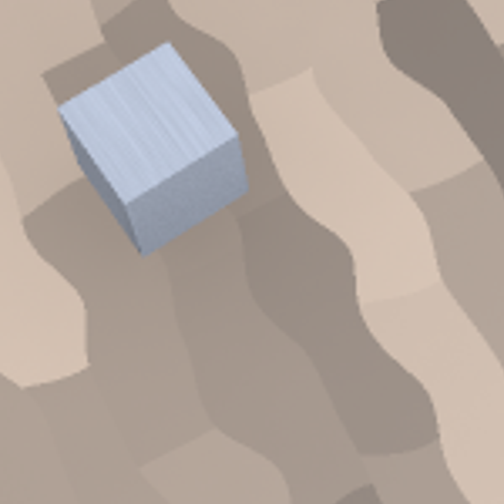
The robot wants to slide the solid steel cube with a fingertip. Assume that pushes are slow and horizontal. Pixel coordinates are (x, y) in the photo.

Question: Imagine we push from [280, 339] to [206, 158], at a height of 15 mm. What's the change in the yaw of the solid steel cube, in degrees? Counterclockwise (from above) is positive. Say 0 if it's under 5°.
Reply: 20
